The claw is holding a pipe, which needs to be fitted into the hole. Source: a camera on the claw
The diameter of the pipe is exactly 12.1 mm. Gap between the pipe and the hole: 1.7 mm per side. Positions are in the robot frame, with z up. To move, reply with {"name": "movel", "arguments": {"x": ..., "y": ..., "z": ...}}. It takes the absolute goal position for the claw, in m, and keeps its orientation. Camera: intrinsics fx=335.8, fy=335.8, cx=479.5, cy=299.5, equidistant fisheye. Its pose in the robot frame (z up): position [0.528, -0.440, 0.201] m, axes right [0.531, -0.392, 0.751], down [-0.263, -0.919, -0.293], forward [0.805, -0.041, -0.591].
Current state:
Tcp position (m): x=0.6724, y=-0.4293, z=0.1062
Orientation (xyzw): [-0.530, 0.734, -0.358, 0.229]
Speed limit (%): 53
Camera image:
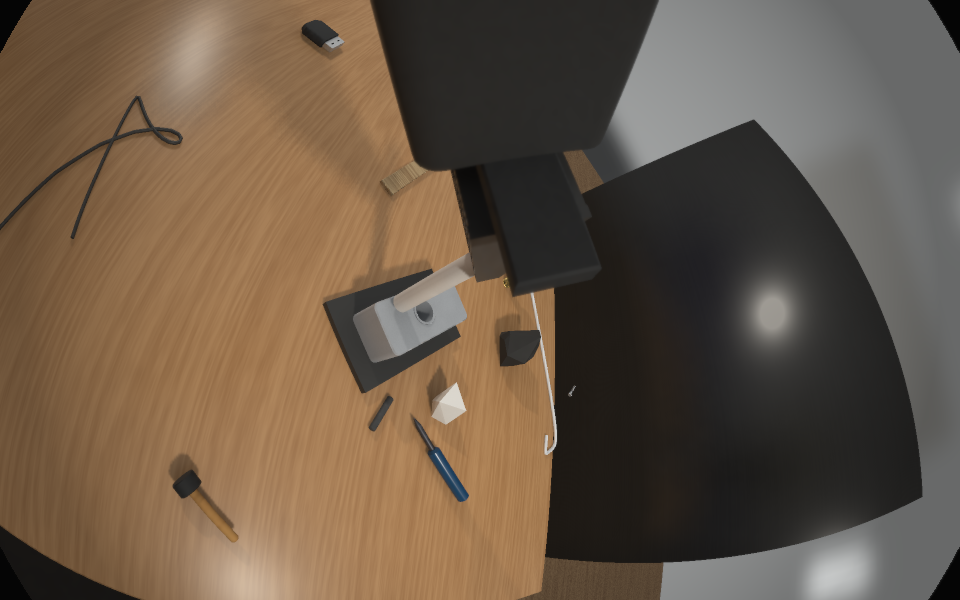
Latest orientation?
[-0.530, 0.734, -0.358, 0.229]
